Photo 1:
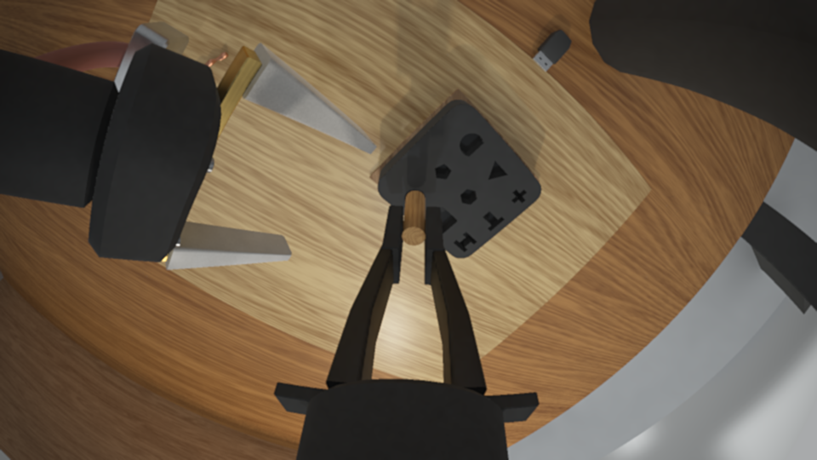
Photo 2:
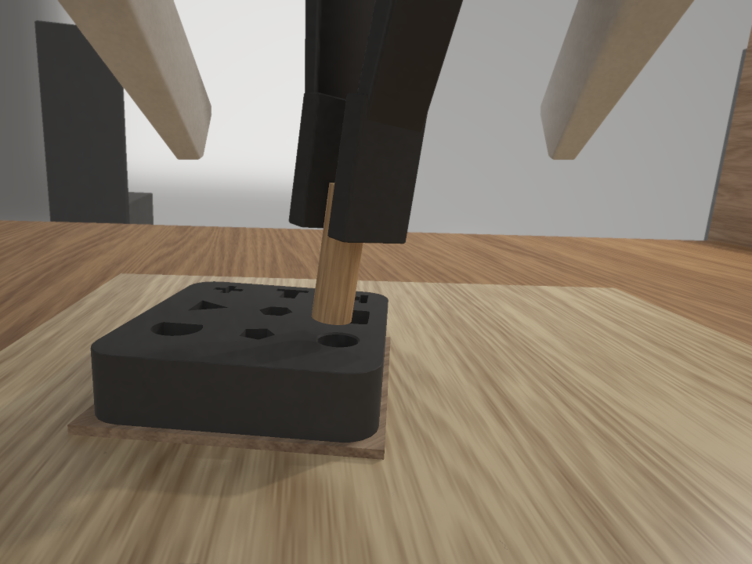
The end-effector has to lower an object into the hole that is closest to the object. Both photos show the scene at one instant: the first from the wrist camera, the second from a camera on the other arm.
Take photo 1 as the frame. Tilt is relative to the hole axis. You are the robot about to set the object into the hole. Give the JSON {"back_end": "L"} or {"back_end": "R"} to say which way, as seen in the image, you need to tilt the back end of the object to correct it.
{"back_end": "R"}

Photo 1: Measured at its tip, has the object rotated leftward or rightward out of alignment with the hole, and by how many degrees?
Rightward, 4°

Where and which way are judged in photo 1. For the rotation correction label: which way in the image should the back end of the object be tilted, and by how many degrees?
Right, 4°

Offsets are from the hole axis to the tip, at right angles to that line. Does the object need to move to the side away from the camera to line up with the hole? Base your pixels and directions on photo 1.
Yes

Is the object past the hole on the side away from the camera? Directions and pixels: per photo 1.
No

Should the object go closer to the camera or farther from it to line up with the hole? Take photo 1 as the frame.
Farther

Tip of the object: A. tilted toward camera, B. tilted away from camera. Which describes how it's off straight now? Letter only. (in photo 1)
A

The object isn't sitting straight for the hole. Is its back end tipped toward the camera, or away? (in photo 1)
Away
